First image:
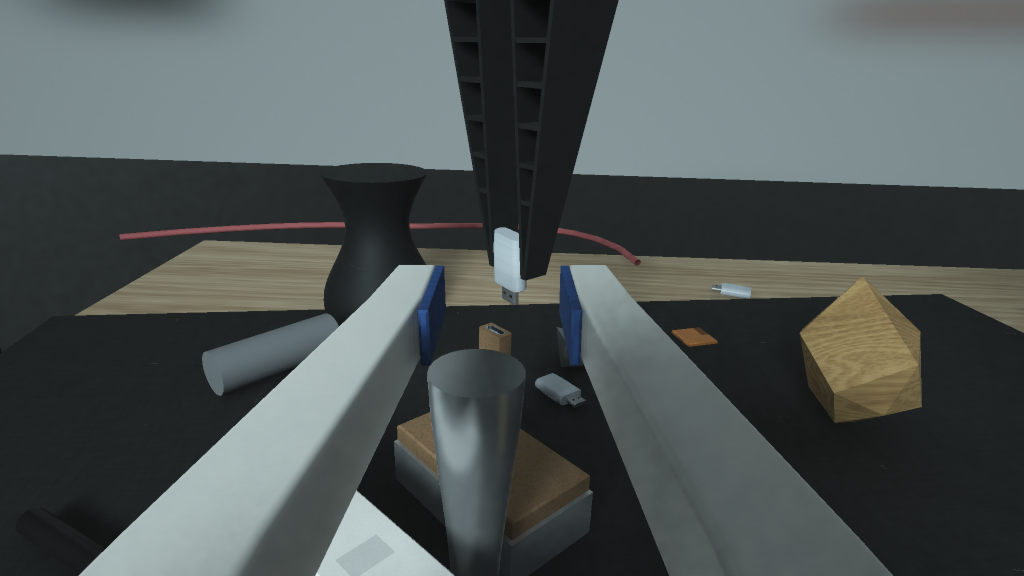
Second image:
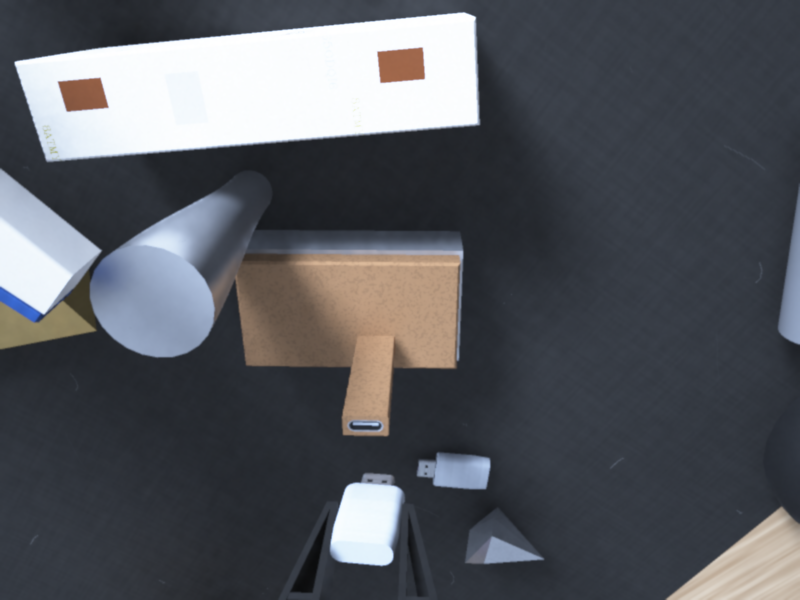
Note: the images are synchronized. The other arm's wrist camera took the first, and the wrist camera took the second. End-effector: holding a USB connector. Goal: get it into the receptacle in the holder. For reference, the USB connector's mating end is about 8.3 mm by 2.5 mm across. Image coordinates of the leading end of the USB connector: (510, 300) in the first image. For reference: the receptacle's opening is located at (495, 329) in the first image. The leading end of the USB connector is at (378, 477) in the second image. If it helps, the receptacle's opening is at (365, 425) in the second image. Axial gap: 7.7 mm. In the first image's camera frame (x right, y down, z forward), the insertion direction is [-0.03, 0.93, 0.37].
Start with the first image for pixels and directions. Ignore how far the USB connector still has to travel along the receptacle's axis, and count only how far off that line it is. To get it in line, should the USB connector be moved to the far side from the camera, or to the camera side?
To the camera side, 10 mm.
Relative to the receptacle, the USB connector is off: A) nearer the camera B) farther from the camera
B
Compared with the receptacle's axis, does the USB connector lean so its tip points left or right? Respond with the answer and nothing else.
right
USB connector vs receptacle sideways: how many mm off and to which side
5 mm, right
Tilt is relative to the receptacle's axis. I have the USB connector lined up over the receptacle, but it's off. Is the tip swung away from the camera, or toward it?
Away from the camera.
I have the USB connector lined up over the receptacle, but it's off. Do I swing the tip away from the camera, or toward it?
Toward the camera.
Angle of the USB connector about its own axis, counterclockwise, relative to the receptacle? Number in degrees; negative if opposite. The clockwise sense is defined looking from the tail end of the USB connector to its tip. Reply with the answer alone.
-1
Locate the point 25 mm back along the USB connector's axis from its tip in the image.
(509, 241)
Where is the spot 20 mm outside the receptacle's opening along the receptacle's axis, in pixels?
(496, 279)
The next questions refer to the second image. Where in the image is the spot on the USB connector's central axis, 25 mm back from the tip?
(363, 543)
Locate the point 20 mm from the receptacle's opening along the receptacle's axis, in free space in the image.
(358, 477)
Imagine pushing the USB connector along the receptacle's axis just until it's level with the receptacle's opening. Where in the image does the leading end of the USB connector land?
(380, 458)
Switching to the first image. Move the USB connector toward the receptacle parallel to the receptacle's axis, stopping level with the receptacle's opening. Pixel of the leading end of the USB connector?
(509, 319)
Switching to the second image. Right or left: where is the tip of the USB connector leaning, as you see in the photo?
right
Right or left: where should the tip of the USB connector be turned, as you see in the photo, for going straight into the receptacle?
left
